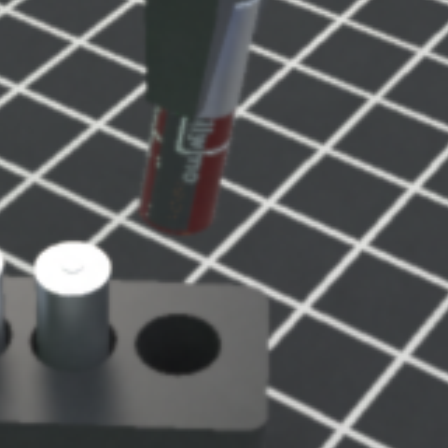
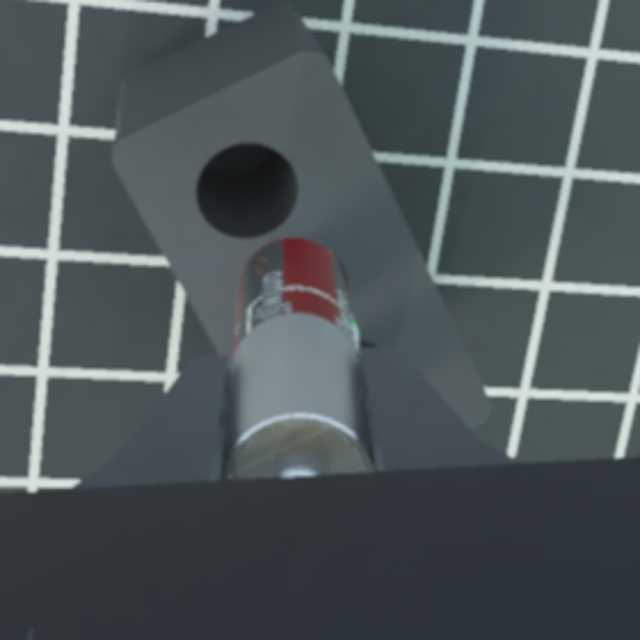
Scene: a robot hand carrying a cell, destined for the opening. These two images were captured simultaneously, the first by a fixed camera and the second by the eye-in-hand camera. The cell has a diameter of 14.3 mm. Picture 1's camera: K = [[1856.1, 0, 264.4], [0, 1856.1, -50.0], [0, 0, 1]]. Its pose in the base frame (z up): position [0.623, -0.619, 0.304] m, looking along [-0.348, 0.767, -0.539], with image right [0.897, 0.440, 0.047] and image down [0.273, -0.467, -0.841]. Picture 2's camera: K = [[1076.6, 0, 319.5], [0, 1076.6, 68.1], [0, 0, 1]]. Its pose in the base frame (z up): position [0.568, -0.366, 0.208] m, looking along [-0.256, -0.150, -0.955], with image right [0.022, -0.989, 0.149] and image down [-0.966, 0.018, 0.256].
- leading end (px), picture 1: [175, 212]
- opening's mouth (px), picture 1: [178, 344]
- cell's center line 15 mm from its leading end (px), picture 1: [188, 146]
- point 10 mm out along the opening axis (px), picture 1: [179, 306]
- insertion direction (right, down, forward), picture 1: [-0.05, 0.84, 0.54]
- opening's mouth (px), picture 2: [247, 191]
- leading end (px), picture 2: [292, 287]
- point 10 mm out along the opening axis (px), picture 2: [252, 214]
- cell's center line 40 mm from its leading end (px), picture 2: [297, 434]
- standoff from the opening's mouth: 36.5 mm
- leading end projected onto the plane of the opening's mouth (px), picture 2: [265, 189]
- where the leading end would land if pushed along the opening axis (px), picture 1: [171, 354]

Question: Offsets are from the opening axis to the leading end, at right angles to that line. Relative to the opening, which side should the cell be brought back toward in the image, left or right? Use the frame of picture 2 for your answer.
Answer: Left

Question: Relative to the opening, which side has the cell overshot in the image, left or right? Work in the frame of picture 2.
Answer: Right

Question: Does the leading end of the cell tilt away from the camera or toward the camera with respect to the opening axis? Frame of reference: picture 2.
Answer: away

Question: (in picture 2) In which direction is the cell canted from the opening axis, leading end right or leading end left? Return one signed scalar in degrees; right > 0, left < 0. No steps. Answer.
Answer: 5.2

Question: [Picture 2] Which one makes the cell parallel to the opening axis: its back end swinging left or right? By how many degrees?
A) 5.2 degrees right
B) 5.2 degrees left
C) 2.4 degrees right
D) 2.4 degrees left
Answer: A

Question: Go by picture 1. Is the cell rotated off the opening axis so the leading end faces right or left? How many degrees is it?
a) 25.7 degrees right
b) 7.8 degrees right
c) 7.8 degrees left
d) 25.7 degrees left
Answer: c

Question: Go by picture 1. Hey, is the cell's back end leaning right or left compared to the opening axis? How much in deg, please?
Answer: right, 7.8 degrees
